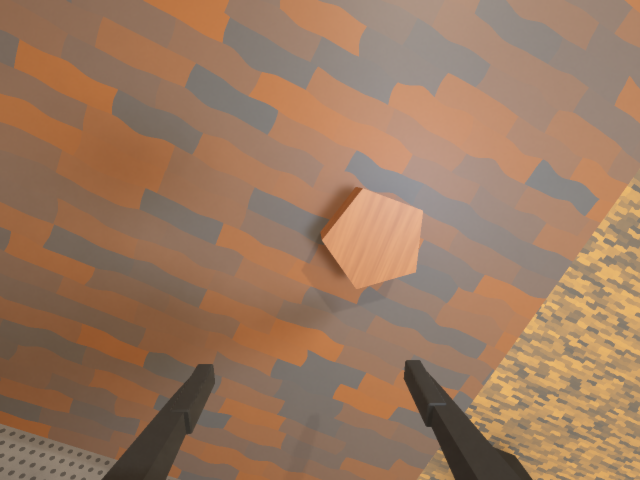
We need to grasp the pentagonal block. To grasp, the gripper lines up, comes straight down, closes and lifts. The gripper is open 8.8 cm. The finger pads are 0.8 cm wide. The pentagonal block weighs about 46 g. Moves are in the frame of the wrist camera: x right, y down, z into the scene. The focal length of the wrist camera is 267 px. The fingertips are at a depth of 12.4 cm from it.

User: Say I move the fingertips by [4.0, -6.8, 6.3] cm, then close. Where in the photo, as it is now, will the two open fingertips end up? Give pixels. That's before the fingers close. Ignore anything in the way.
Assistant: [308, 230] and [432, 230]

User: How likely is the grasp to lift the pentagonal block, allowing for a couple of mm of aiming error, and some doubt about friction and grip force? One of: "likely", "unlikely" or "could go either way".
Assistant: likely
